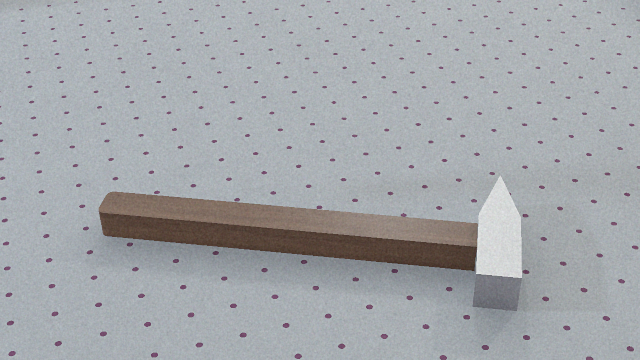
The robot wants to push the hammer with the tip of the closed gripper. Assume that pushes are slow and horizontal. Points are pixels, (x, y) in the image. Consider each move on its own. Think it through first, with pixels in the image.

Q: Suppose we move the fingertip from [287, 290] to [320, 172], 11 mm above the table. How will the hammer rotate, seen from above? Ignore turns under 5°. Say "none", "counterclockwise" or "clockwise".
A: Center of mass: [467, 245]
Looking along the push, its line passes 90 mm left of the center of mass.
Pushing on the left turns it clockwise.
Answer: clockwise

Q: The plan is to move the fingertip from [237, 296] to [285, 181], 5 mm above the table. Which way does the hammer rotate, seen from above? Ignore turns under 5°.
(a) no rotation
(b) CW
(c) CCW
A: Center of mass: [467, 245]
Looking along the push, its line passes 113 mm left of the center of mass.
Pushing on the left turns it clockwise.
Answer: b

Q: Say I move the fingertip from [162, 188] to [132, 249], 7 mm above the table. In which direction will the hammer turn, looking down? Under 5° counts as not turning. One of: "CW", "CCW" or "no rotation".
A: Center of mass: [467, 245]
Looking along the push, its line passes 182 mm right of the center of mass.
Pushing on the right turns it counterclockwise.
Answer: CCW

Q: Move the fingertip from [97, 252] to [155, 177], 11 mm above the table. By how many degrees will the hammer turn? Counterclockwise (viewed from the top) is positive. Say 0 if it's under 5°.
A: Center of mass: [467, 245]
Looking along the push, its line passes 191 mm left of the center of mass.
Pushing on the left turns it clockwise.
Answer: -15

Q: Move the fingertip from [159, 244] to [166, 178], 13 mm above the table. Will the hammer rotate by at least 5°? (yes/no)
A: Center of mass: [467, 245]
Looking along the push, its line passes 167 mm left of the center of mass.
Pushing on the left turns it clockwise.
Answer: yes

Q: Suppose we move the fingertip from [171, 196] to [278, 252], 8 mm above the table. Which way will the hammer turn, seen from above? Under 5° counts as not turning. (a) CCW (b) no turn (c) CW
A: Center of mass: [467, 245]
Looking along the push, its line passes 64 mm right of the center of mass.
Pushing on the right turns it counterclockwise.
Answer: a
